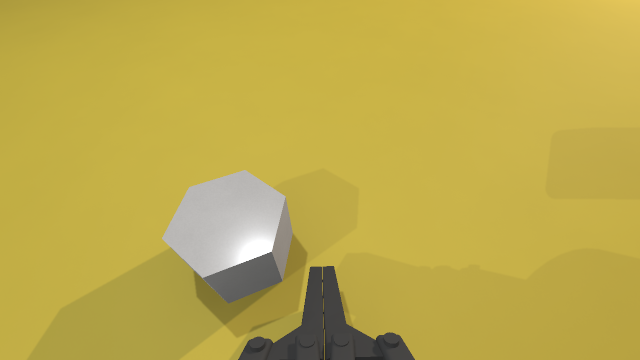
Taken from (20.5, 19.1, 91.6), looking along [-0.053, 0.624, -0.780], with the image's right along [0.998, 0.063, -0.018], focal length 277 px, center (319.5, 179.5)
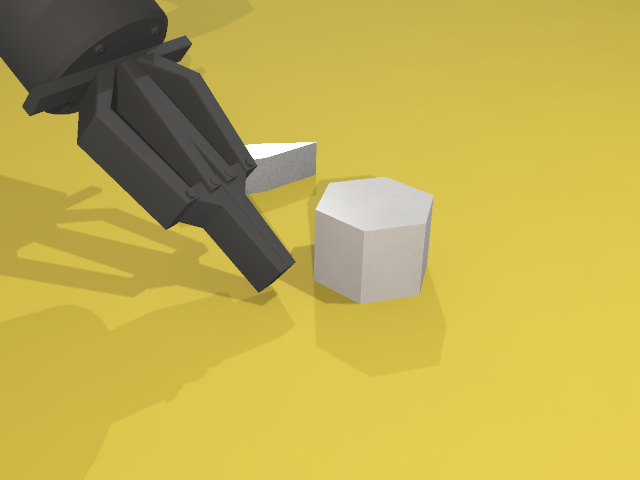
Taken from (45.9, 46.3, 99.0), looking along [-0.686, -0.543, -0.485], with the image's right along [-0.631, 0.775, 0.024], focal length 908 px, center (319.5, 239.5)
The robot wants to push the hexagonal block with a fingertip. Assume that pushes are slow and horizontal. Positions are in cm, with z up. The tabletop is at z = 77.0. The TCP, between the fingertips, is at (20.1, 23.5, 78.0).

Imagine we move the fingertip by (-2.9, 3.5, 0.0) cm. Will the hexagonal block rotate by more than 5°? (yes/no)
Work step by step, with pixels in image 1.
The push goes from (322, 284) to (274, 219).
In image 1, it goes mostly up.
The center of mass is at (236, 235). Projected to the push's height, it's at (241, 242).
The push's line passes right of the center of mass.
Pushing up, right of the center of mass, turns it counterclockwise.
Answer: yes
